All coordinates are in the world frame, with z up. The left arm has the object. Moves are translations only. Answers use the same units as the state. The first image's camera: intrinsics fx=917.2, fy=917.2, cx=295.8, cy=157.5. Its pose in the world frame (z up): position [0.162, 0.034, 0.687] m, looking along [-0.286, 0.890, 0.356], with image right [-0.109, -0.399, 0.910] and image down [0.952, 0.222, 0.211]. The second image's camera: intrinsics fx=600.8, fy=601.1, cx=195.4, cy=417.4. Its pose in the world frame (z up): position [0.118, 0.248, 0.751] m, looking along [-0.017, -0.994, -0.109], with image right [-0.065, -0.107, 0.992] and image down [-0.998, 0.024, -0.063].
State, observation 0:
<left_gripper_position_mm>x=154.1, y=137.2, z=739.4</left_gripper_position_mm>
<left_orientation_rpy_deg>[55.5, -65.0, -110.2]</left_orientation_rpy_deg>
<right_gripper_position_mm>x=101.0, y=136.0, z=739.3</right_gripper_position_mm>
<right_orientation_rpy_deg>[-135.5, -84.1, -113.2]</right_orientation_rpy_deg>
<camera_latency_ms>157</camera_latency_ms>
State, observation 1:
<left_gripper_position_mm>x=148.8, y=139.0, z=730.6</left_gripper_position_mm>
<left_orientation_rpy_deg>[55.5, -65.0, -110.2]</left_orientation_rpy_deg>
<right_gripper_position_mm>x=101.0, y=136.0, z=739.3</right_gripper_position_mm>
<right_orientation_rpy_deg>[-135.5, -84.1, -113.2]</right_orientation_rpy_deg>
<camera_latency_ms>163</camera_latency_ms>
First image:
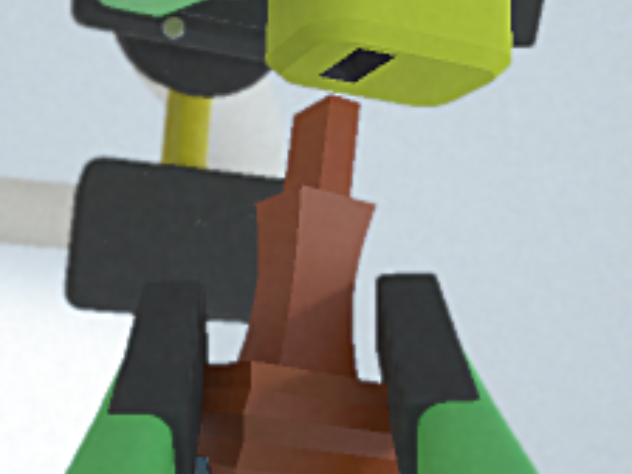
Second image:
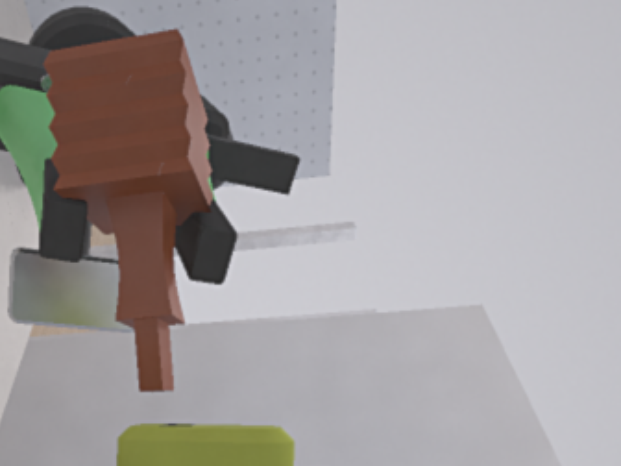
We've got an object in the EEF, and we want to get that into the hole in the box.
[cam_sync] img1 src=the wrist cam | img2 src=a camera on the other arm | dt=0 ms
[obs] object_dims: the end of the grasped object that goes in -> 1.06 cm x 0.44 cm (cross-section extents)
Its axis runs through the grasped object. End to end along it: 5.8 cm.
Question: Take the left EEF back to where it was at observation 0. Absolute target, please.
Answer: x=154.1, y=137.2, z=739.4

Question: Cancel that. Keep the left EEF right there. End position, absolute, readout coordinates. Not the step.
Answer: x=148.8, y=139.0, z=730.6
